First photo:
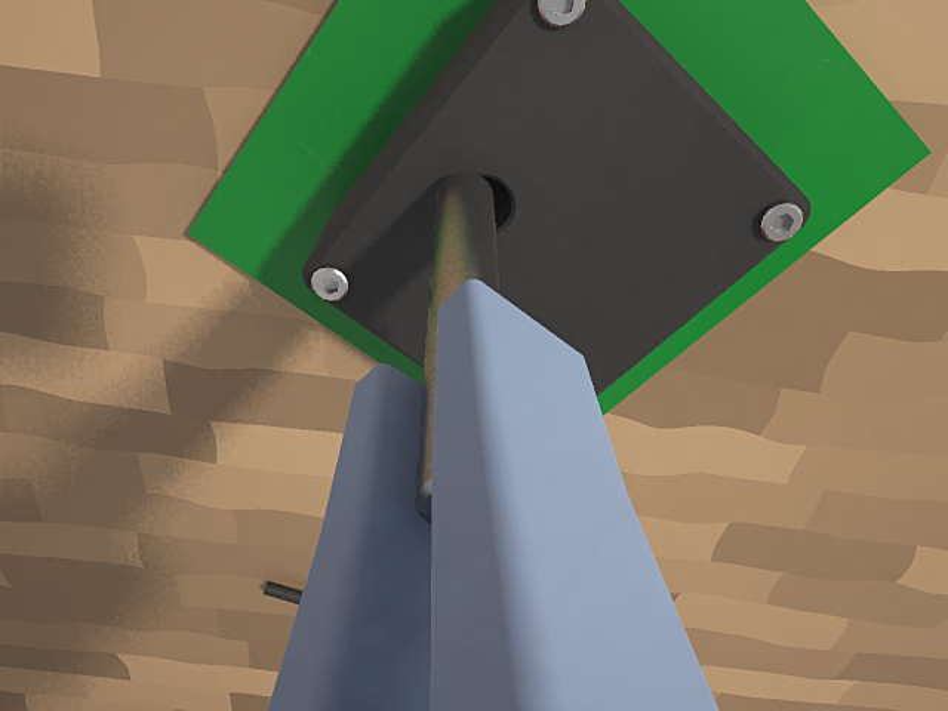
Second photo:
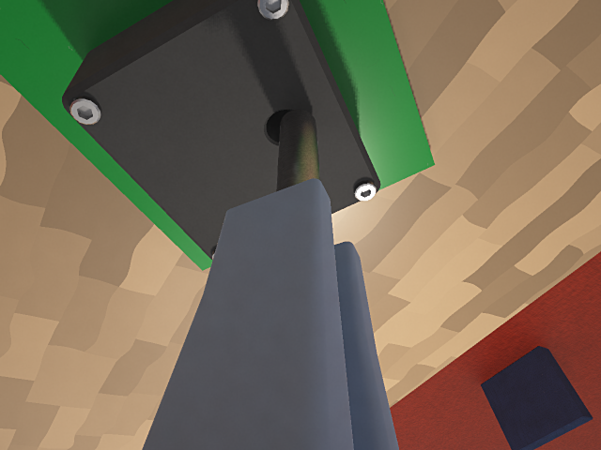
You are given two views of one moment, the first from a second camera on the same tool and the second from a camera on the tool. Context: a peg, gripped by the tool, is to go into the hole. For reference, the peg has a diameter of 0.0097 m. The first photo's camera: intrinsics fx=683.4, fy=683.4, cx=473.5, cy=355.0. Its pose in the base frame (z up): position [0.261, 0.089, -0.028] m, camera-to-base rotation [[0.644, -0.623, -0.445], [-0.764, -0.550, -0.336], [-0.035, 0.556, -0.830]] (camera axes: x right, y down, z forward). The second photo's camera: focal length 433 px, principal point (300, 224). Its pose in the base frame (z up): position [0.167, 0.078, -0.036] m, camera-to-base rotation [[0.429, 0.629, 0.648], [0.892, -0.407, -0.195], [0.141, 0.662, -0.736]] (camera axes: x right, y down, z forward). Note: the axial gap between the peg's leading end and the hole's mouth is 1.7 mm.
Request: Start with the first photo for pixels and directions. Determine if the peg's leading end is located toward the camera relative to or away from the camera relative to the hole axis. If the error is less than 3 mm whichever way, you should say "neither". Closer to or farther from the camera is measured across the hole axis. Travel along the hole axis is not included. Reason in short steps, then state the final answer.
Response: The first photo: leading end at (464, 196), hole at (482, 206)
The second photo: leading end at (298, 124), hole at (284, 128)
Let g be the gap along the axis, d the offset away from the first photo's camera, and s the offset to the right in the first photo
s ≈ -3.2 mm
In the first photo it looks -1.5 mm out along the axis: 0.37 g + 0.93 d + 0.03 s = -1.5
In the second photo it looks -0.1 mm out along the axis: 0.5 g - 0.55 d + 0.67 s = -0.1
Solving: g = 1.7 mm, d = -2.2 mm
Answer: neither
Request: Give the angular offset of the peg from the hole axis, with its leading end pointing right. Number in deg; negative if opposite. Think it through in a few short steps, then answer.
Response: Leading end at (464, 196)
20 mm back along its center line: (464, 261)
If it were straight, that would be at (458, 246)
The difference has a component of 7.3 px right
At about 6.84 px/mm, that's 7.3 / 6.84 = 1.1 mm
Its tail end leans asin(1.1 / 20) = 3° that way, so its leading end points left
Answer: -3
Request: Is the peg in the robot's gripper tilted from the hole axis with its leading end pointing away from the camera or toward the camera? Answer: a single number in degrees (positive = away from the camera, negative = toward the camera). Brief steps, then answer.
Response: If it were straight, the peg would be seen about 21° from end-on
It's seen about 28° from end-on
Its tail end leans 28 - 21 = 7° away from the camera, so its leading end points toward the camera
Answer: -7
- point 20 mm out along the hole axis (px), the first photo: (479, 256)
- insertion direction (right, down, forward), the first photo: [0.04, -0.56, 0.83]
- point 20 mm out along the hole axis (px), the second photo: (294, 169)
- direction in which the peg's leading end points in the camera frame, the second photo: [-0.01, -0.66, 0.75]
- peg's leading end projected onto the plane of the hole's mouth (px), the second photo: (297, 121)
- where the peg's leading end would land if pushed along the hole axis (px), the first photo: (465, 192)
